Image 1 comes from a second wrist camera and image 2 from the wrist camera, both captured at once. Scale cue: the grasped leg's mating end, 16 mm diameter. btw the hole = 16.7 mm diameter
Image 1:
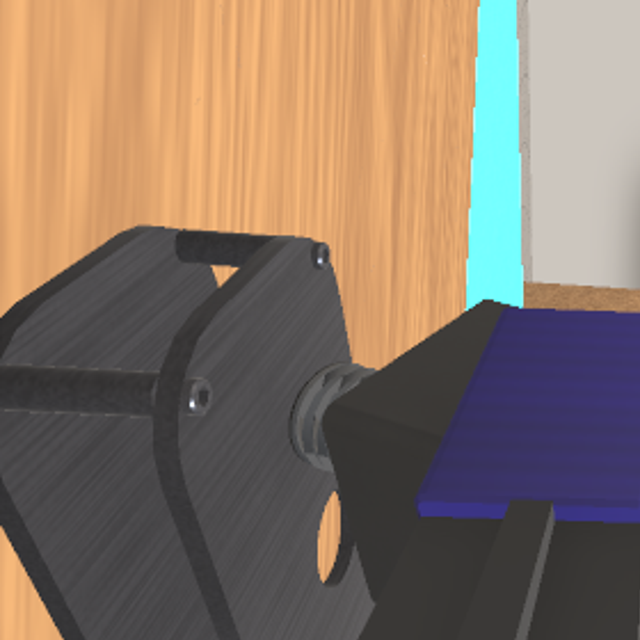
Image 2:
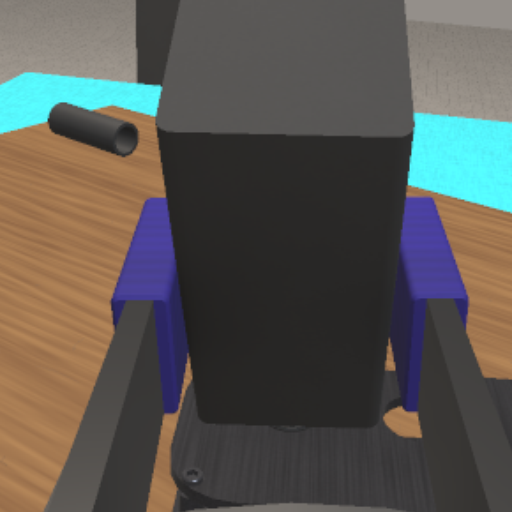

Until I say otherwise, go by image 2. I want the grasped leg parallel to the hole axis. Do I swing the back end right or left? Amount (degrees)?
0°
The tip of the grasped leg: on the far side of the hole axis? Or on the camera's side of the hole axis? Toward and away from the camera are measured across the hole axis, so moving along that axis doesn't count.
Camera's side
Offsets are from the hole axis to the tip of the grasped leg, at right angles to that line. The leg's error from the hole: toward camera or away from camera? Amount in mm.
Toward camera, 5.9 mm.
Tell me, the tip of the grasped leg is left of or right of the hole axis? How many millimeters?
27.3 mm left
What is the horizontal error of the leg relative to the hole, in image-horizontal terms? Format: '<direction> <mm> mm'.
left 27.3 mm
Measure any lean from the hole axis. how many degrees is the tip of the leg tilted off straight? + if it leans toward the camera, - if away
-25°
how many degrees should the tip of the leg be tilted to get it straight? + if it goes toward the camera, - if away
+25°
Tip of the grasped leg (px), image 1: (331, 413)
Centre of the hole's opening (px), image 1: (338, 536)
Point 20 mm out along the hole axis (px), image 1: (462, 540)
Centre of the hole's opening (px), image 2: (422, 418)
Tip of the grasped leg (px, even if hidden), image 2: (291, 399)
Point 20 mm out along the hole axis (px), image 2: (435, 336)
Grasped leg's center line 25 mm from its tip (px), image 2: (291, 328)
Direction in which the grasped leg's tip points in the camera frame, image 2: [0.00, 0.64, 0.77]
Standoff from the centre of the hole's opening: 4.5 mm
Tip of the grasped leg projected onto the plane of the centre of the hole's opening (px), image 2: (290, 417)
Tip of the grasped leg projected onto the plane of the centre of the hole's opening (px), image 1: (298, 411)
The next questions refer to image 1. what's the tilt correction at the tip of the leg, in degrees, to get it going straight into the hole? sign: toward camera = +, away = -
+21°
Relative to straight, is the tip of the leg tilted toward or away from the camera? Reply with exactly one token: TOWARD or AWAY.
AWAY
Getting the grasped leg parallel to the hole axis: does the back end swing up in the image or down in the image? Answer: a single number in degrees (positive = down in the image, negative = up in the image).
-14
